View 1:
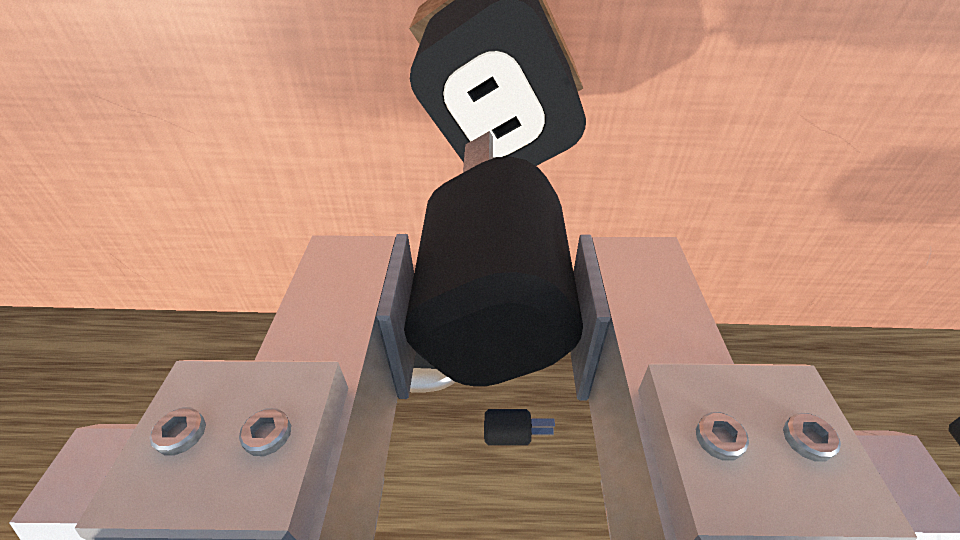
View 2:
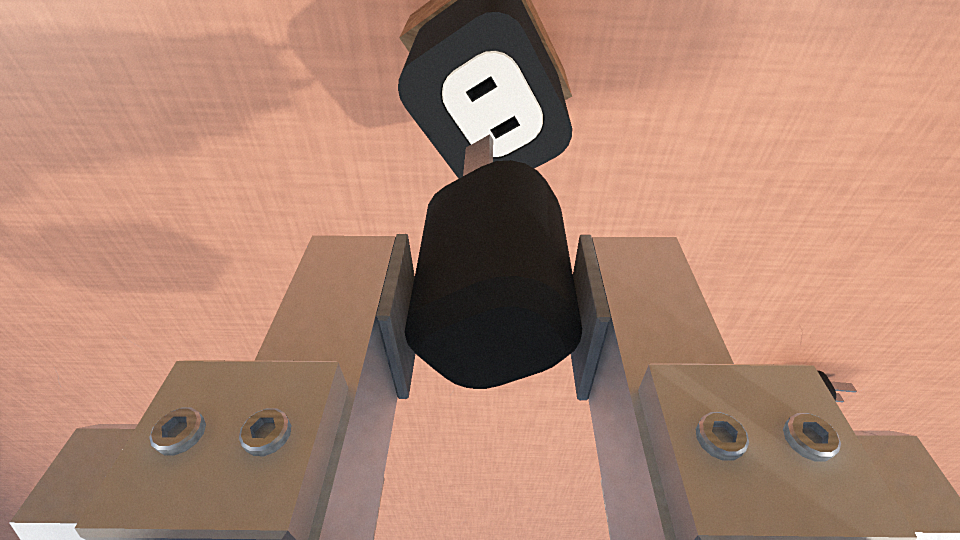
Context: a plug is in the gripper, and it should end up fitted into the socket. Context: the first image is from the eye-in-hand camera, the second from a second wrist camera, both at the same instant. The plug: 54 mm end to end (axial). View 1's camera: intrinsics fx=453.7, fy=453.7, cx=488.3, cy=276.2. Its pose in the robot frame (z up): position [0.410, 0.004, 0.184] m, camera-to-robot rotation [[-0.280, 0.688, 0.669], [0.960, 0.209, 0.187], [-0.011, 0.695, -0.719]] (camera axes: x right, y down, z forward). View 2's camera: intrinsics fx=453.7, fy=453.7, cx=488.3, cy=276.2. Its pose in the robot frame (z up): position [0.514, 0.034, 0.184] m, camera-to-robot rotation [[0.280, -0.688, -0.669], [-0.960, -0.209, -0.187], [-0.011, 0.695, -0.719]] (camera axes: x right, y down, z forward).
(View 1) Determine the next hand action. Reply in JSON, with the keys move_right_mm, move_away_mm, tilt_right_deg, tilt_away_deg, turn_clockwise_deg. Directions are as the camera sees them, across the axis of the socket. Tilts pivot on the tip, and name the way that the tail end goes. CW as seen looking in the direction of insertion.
{"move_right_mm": 0.3, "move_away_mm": 0.4, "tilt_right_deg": 0, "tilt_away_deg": 0, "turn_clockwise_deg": 0}

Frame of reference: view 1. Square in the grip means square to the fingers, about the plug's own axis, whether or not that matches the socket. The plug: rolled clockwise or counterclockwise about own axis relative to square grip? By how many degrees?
Counterclockwise, 31°

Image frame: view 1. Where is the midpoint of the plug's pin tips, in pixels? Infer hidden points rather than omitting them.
(493, 161)

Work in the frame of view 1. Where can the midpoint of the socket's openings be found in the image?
(495, 109)

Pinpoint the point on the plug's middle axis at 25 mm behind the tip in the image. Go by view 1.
(493, 228)

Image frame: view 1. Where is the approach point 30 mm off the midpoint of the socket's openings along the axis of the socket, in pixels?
(495, 165)

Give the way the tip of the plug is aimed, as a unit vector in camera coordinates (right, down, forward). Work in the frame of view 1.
[0.01, -0.70, 0.72]

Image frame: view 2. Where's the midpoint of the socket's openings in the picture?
(493, 109)

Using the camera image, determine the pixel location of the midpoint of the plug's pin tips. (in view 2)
(494, 164)

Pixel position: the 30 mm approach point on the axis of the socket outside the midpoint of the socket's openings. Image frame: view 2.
(493, 164)

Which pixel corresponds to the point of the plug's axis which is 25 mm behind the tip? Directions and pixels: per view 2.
(493, 231)

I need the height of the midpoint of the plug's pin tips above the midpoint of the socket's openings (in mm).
29.0 mm

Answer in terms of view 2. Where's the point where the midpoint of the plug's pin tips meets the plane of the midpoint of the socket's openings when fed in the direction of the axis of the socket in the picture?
(494, 110)

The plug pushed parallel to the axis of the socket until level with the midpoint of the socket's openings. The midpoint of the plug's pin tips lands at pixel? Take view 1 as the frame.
(494, 107)
